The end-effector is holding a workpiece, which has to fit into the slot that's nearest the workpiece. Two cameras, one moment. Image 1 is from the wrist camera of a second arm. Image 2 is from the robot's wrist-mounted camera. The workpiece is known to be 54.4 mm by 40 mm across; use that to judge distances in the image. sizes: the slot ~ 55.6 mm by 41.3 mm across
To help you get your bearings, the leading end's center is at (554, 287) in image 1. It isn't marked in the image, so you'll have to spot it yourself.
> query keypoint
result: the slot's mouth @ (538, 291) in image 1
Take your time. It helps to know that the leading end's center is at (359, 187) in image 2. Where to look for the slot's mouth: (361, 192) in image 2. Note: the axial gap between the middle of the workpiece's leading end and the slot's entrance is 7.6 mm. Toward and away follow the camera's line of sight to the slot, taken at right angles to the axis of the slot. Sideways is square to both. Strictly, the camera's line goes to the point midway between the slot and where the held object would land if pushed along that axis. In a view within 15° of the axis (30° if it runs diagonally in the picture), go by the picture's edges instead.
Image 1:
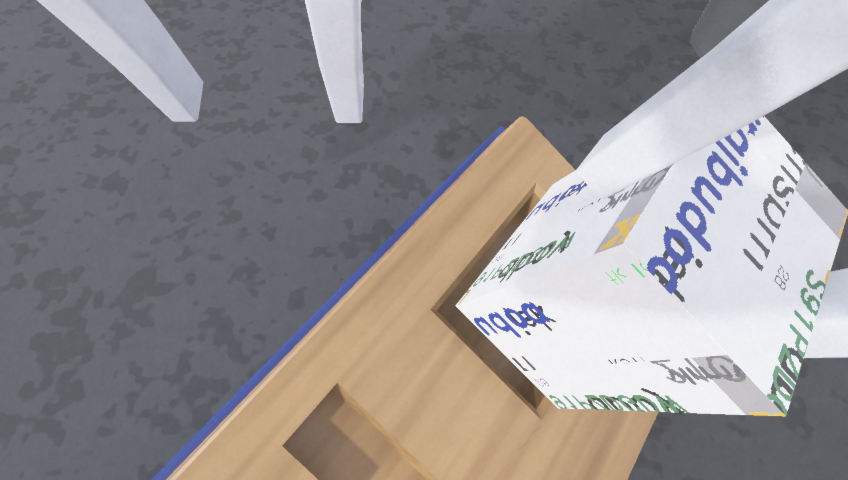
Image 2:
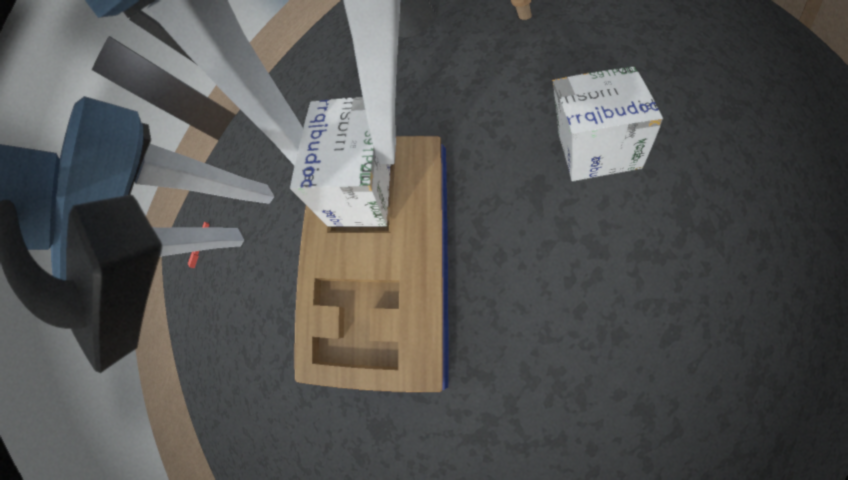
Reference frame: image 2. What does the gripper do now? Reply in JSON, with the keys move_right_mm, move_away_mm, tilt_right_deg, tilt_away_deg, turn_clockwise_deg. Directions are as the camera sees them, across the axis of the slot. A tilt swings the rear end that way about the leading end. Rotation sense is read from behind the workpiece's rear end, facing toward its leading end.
{"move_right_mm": -0.3, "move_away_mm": 0.2, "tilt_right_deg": 0, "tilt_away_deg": 0, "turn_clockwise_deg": 0}
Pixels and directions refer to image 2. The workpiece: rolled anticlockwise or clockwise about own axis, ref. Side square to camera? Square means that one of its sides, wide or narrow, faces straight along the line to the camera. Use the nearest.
clockwise
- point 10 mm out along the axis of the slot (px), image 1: (559, 285)
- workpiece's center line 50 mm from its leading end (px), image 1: (706, 239)
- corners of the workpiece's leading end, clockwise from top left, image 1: (552, 184), (636, 272), (557, 408), (455, 305)
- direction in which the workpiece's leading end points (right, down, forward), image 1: [-0.38, 0.28, 0.88]
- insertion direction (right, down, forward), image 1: [-0.38, 0.28, 0.88]
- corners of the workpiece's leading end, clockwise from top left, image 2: (337, 154), (391, 153), (386, 225), (327, 225)
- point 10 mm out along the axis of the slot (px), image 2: (358, 186)
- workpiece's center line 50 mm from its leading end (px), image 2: (340, 148)
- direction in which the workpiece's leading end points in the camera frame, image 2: [-0.02, 0.28, 0.96]
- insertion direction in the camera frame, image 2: [-0.02, 0.28, 0.96]
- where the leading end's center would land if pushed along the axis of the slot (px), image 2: (362, 192)
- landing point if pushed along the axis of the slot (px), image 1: (539, 292)
